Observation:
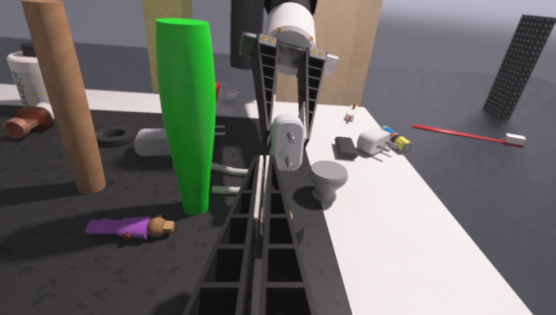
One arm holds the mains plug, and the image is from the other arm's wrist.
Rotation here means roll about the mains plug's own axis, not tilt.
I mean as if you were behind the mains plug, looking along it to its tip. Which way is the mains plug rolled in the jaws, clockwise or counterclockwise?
Clockwise
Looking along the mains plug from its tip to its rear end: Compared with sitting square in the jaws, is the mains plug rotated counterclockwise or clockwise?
Counterclockwise
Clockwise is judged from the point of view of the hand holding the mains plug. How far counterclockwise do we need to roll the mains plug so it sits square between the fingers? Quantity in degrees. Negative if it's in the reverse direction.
10
